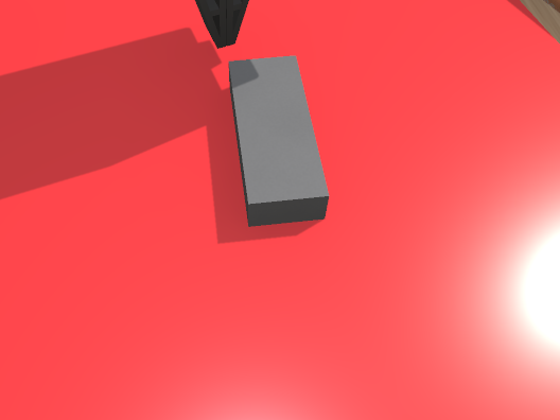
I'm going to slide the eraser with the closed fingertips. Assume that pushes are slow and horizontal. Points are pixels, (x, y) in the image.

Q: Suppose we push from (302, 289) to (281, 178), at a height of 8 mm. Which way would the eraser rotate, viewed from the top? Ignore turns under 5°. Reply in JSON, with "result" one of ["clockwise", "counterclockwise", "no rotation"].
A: {"result": "no rotation"}
